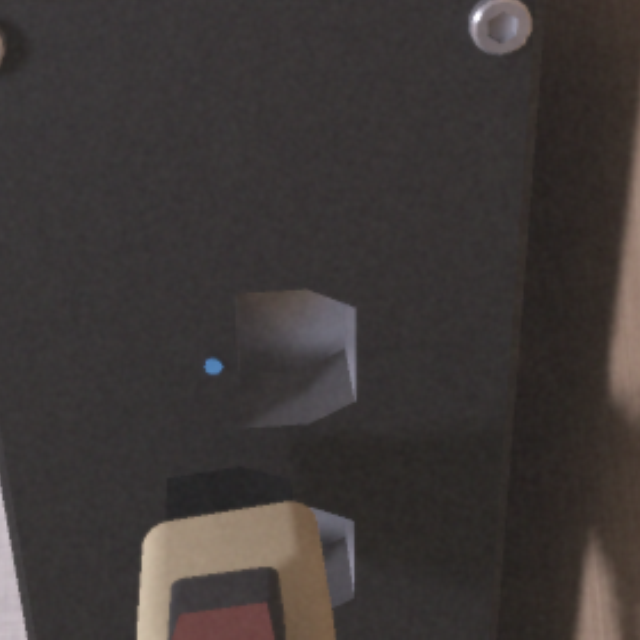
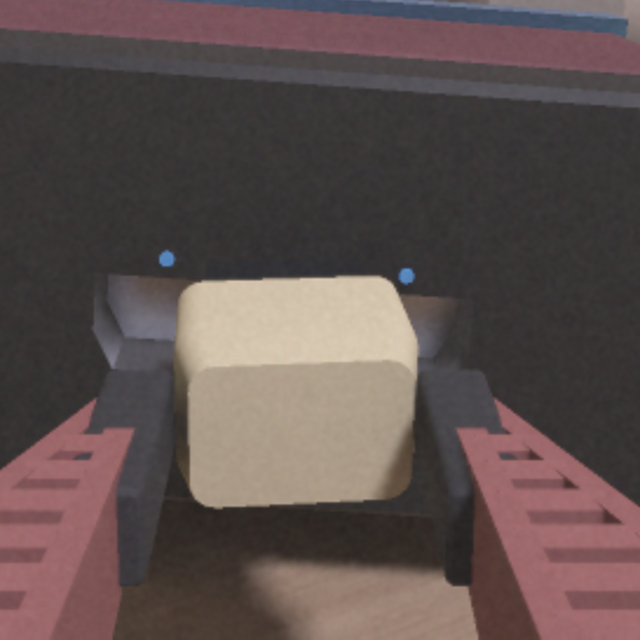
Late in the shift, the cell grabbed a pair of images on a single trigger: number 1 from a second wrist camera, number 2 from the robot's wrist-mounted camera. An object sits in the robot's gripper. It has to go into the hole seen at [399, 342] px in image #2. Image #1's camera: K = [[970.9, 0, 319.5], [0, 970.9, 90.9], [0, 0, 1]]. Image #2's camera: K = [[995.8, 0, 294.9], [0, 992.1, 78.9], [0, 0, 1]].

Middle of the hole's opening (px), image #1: (296, 359)
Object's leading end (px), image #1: (237, 535)
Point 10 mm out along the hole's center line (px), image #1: (302, 417)
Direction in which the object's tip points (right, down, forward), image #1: [-0.12, -0.29, 0.95]
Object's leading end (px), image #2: (282, 308)
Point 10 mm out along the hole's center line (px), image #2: (407, 376)
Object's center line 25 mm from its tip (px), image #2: (299, 416)
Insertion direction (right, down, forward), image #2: [0.00, -0.18, 0.98]
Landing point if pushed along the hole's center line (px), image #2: (283, 280)
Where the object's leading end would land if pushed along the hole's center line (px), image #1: (236, 474)
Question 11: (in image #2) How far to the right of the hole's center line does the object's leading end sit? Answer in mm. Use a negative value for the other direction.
-14.8
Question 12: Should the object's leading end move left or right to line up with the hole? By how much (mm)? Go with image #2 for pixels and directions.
Right, 14.8 mm
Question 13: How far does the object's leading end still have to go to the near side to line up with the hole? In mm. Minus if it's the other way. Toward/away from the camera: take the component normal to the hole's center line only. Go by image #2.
-10.7
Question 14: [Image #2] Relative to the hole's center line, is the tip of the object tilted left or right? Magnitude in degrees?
Left, 4°
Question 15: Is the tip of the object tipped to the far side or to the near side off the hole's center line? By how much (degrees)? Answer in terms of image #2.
Near side, 3°
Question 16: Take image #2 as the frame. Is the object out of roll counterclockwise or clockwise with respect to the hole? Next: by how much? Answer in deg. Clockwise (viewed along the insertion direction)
Counterclockwise, 4°
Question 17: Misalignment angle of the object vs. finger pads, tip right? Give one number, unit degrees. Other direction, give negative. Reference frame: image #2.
-5
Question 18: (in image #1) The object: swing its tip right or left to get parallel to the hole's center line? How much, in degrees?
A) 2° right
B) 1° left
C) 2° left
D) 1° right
A
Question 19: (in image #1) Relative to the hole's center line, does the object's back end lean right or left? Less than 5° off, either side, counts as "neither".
neither
